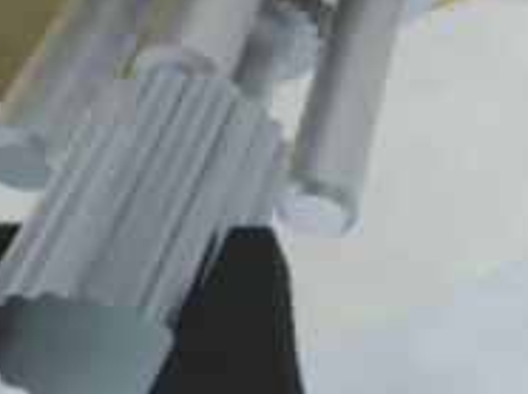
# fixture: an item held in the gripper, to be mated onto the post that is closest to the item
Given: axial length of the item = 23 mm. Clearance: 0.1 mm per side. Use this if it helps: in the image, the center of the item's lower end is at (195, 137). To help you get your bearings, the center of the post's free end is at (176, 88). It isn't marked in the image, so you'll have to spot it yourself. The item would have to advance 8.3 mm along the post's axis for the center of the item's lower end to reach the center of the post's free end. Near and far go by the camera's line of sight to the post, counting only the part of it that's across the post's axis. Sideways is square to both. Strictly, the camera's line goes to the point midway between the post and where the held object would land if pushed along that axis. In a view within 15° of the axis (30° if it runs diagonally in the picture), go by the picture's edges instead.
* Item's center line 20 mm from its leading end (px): (104, 330)
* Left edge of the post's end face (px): (142, 75)
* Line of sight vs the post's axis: 41°
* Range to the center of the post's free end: 11.3 cm
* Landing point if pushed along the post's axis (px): (219, 78)
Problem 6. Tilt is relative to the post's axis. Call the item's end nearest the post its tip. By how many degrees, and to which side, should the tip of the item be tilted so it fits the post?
2° to the left
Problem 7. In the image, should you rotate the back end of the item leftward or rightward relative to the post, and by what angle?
Rightward, 2°
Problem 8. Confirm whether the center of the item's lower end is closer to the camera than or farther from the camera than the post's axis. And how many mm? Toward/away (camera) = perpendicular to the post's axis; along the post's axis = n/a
Closer, 3 mm
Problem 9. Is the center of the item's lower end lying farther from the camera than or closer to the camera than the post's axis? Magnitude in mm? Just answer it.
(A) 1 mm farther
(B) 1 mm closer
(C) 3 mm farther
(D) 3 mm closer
D
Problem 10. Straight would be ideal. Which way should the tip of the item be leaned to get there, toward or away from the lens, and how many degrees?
Away from the lens, 6°
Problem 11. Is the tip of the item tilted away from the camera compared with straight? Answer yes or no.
no
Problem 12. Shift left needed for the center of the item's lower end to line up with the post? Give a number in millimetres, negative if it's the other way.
3
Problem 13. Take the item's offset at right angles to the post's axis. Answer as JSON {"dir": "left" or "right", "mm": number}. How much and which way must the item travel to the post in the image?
{"dir": "left", "mm": 3}
